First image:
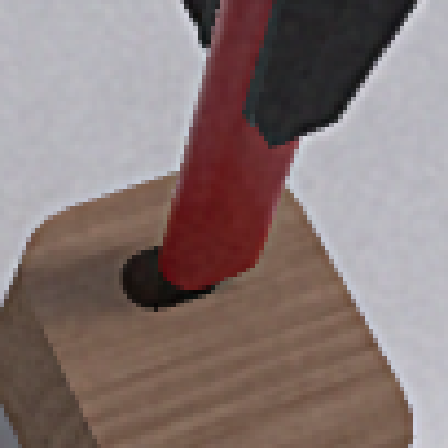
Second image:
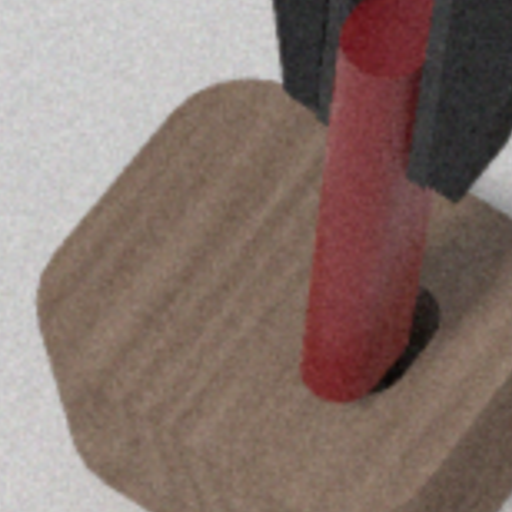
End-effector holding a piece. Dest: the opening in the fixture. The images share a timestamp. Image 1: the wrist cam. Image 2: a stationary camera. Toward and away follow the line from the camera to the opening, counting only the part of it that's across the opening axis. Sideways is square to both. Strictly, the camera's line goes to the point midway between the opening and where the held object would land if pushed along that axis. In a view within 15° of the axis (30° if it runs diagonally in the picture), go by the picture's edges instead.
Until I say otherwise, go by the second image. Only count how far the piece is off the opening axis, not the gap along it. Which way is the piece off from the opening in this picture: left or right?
left
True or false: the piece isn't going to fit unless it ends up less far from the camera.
False
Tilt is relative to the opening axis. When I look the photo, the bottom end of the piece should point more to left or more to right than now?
right
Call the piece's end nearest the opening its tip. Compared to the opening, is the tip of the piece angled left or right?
Left.
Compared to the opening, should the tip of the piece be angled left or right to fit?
Right.
